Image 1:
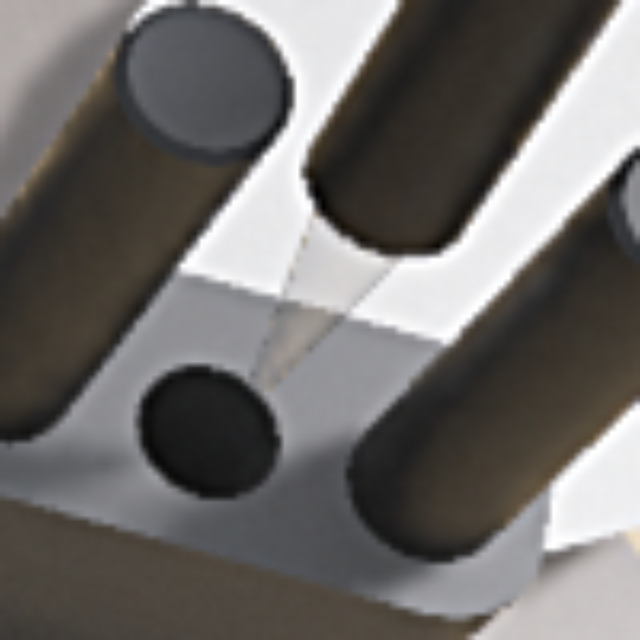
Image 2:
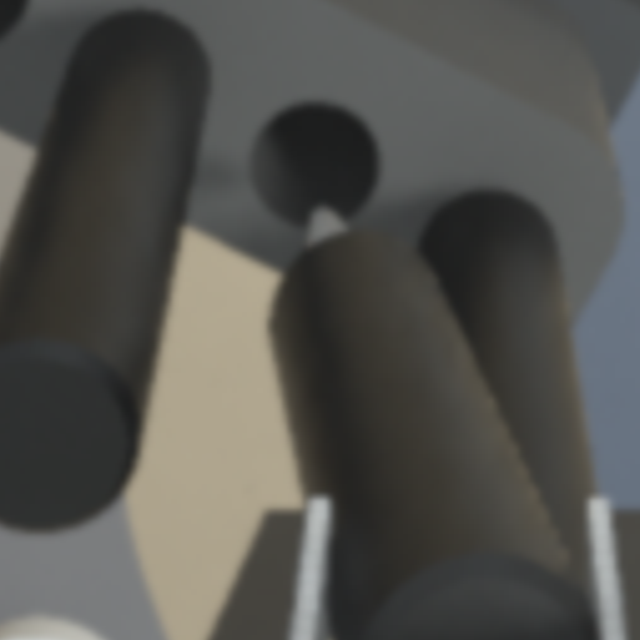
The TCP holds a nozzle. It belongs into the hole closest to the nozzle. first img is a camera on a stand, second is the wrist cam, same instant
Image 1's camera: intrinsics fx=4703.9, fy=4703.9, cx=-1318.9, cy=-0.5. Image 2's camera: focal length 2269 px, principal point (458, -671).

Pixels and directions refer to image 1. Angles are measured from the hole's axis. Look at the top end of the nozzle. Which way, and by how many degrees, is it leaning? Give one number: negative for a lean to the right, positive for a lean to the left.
-5°
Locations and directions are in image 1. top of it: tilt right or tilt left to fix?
left
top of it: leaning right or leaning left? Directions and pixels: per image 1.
right
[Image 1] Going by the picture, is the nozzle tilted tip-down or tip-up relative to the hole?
tip-down
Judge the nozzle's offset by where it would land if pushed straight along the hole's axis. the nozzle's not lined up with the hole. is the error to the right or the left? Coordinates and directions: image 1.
to the right
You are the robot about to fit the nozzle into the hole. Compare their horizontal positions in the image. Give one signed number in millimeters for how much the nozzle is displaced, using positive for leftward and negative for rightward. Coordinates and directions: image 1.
-1 mm
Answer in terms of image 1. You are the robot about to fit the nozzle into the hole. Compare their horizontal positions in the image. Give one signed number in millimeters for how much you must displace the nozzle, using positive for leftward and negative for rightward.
+1 mm
